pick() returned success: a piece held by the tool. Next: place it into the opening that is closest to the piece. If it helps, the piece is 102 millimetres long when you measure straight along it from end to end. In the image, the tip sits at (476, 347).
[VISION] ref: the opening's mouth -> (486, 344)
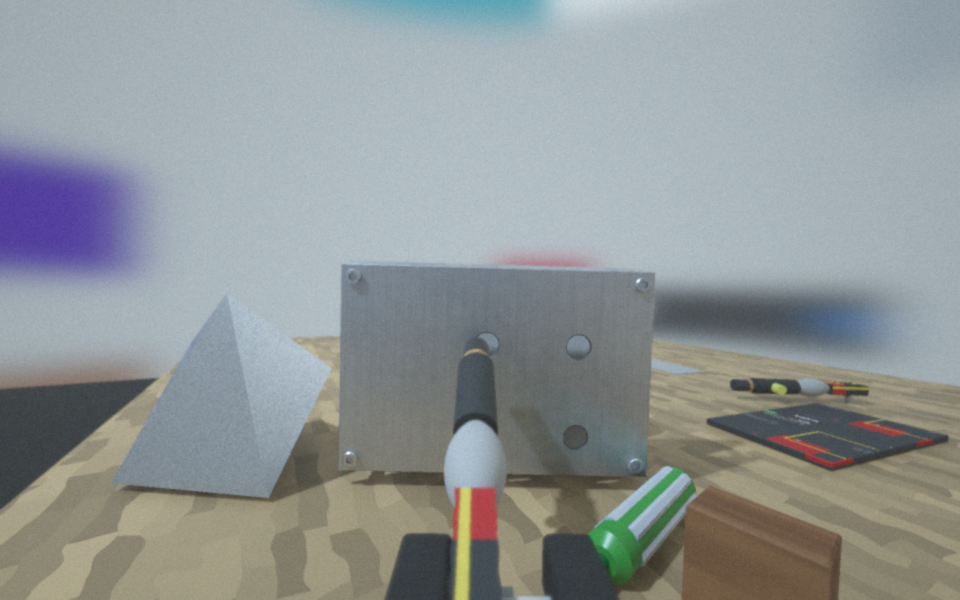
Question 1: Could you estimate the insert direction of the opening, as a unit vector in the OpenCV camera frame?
[-0.01, -0.03, 1.00]
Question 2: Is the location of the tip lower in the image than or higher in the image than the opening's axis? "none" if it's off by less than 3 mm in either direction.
none
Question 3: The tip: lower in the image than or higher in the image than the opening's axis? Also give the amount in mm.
Higher, 0.3 mm
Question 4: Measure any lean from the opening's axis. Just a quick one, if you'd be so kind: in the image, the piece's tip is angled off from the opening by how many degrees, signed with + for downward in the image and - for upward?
-17.5°
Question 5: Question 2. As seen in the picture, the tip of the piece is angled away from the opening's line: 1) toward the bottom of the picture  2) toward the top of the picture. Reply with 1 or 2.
2
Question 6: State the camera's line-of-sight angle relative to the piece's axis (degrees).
26.6 degrees
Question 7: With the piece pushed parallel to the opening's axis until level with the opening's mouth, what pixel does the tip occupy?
(476, 344)
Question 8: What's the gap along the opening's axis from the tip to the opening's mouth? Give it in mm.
Can't tell exactly from nearly end-on: about 0 to 15 mm. A side view would help.
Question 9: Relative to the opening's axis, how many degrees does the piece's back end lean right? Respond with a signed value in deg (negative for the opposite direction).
-0.2
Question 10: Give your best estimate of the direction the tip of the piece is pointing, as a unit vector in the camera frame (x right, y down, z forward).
[-0.01, -0.33, 0.94]
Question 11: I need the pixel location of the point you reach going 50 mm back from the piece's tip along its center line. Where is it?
(475, 433)
